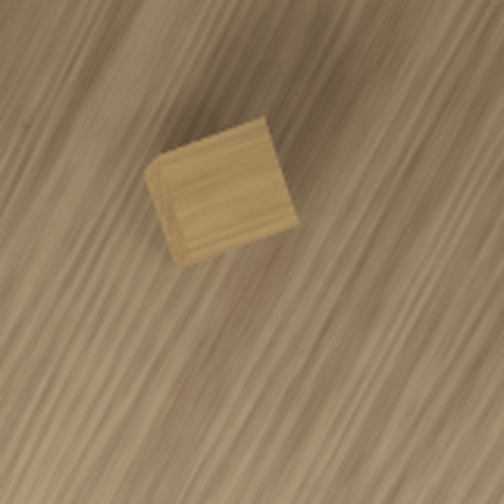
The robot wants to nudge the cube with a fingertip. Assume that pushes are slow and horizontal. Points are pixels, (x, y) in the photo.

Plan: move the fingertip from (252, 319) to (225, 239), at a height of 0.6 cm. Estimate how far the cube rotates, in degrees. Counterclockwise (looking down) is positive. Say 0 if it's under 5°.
0
